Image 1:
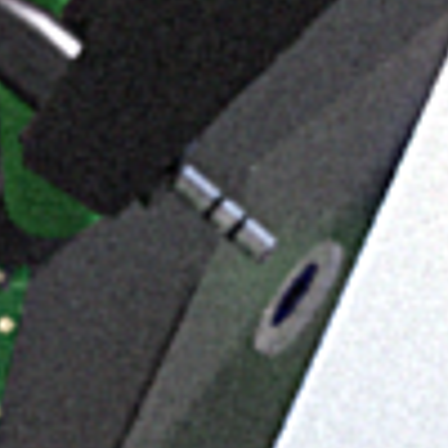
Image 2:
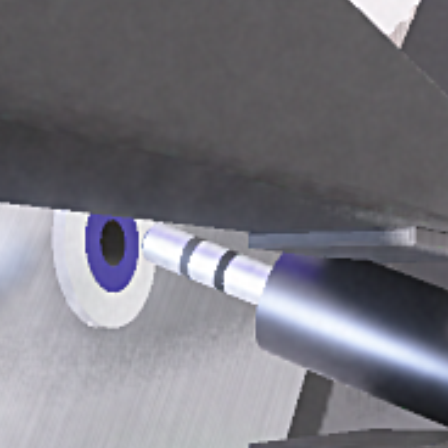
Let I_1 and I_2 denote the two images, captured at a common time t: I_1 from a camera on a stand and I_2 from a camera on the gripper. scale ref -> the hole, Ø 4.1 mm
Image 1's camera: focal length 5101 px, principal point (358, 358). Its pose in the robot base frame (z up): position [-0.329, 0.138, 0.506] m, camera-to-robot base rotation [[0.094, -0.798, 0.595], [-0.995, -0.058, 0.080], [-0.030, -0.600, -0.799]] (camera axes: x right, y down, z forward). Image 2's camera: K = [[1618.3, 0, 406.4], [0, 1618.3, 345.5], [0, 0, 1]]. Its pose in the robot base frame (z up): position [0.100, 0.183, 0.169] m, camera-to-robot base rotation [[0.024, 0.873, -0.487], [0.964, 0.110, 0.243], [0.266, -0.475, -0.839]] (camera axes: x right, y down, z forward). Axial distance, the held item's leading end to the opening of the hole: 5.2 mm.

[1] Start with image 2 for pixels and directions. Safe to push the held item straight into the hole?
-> No. Swing the held item's tail end 20° toward the top of the picture, pivoting on its leading end. Move the held item 2 mm further from the camera. Then guide it straight in.

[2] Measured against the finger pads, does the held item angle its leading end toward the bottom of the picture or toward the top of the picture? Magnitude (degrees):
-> 20° up
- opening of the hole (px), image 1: (294, 295)
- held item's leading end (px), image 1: (269, 255)
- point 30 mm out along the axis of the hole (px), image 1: (79, 149)
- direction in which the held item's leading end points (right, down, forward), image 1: [0.76, 0.65, -0.07]
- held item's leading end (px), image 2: (150, 240)
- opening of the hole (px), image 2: (112, 242)
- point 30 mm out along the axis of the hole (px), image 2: (429, 234)
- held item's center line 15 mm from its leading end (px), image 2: (298, 299)
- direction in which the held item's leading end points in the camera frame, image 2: [-0.87, -0.35, 0.34]
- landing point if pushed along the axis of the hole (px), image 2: (98, 241)
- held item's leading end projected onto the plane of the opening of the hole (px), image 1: (306, 280)
